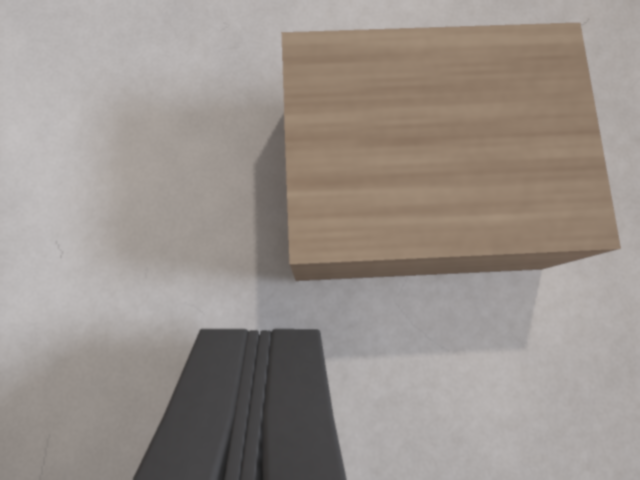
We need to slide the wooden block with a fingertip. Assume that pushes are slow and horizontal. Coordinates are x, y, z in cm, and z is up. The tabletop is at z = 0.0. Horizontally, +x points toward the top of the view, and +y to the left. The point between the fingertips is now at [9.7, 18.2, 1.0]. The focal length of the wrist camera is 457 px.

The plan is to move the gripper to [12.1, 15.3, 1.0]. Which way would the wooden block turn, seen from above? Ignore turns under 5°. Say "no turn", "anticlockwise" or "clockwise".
no turn
